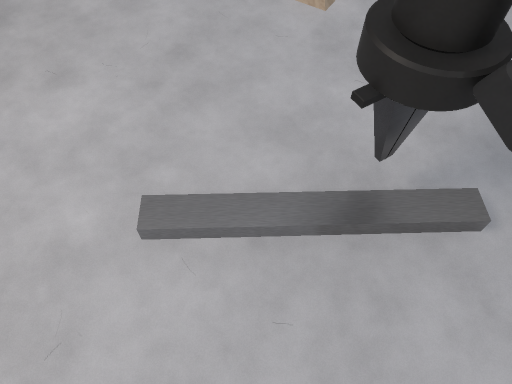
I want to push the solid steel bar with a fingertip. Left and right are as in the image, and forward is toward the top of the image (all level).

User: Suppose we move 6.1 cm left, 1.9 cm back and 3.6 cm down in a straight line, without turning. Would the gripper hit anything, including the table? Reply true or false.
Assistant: true
